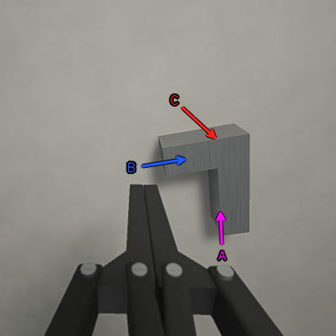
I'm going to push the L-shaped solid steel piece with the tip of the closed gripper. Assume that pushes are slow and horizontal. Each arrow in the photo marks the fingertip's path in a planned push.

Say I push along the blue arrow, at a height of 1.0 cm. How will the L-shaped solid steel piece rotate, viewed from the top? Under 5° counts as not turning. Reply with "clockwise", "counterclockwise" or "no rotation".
clockwise
